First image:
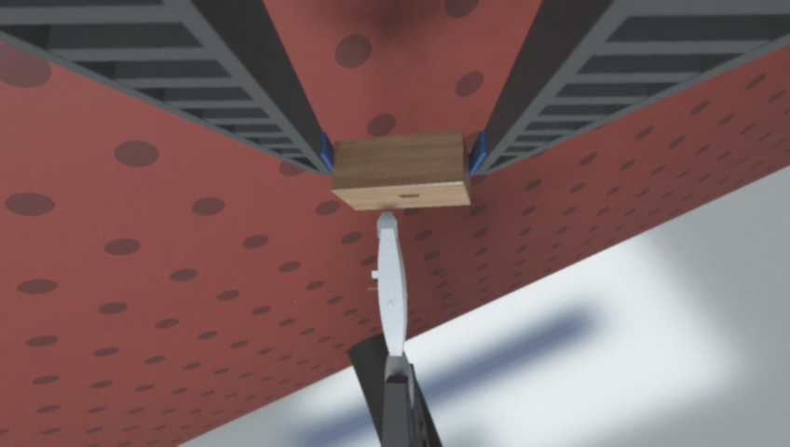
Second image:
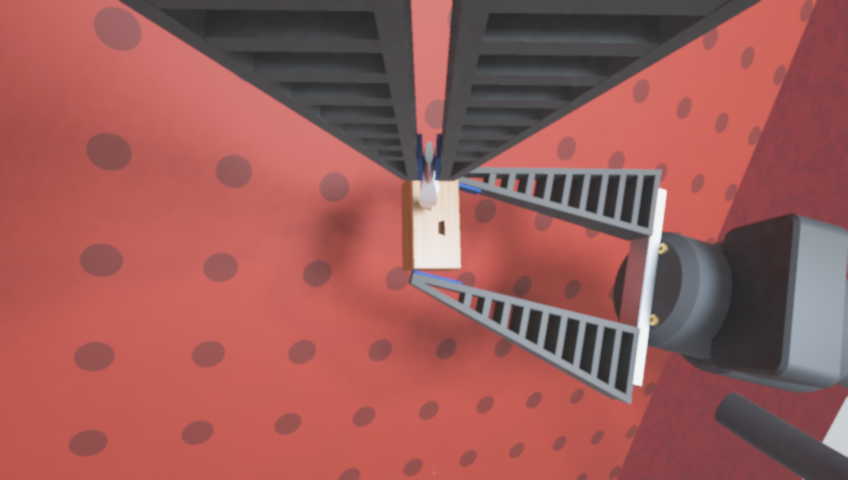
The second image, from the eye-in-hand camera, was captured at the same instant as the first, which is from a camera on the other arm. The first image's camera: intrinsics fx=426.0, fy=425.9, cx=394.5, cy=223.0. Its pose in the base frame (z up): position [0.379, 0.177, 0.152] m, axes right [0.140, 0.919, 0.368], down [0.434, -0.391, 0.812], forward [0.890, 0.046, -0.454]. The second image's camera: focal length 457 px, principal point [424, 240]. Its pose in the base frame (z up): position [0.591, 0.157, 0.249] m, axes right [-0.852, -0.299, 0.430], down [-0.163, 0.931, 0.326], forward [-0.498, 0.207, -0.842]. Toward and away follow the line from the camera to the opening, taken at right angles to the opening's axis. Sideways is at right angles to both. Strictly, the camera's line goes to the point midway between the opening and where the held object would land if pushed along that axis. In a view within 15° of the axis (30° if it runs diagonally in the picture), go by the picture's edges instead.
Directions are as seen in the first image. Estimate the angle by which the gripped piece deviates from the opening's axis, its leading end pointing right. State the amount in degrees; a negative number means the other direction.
-5
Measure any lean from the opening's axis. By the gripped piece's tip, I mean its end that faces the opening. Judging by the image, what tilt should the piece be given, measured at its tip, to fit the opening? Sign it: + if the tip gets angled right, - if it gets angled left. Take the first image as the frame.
5°
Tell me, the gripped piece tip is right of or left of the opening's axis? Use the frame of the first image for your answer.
Left
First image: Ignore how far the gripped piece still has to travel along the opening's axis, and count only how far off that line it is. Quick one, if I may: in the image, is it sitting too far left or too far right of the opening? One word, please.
left
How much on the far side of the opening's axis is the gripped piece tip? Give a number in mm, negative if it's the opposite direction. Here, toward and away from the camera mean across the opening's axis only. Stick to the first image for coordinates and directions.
9
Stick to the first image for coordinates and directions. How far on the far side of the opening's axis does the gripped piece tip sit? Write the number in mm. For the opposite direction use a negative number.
9
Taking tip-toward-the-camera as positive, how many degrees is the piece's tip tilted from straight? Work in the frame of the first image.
19 degrees
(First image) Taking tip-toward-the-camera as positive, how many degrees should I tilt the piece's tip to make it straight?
-19 degrees
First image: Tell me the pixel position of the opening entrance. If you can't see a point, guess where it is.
[409, 196]
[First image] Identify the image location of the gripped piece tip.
[387, 211]
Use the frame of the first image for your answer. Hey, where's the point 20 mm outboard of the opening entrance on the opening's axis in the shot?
[408, 262]
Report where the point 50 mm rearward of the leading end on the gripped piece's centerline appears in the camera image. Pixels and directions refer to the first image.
[397, 363]
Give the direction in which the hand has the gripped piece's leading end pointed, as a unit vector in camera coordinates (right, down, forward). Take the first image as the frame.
[-0.07, -0.99, -0.09]
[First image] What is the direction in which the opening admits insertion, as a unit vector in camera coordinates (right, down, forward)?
[0.03, -0.97, 0.24]
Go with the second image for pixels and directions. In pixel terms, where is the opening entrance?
[441, 227]
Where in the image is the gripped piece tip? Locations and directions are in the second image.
[428, 205]
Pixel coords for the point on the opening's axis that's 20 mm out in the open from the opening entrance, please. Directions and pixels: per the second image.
[461, 219]
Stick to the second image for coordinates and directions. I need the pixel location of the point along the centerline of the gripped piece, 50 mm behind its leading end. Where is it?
[428, 171]
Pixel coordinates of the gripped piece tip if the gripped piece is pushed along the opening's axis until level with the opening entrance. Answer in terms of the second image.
[426, 206]
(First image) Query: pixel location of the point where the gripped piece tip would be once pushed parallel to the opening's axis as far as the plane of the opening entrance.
[387, 203]
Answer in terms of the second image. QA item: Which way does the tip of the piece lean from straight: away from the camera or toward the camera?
The tip leans 18° away from the camera.
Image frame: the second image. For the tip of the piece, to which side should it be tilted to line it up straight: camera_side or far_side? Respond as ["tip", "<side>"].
["tip", "camera_side"]
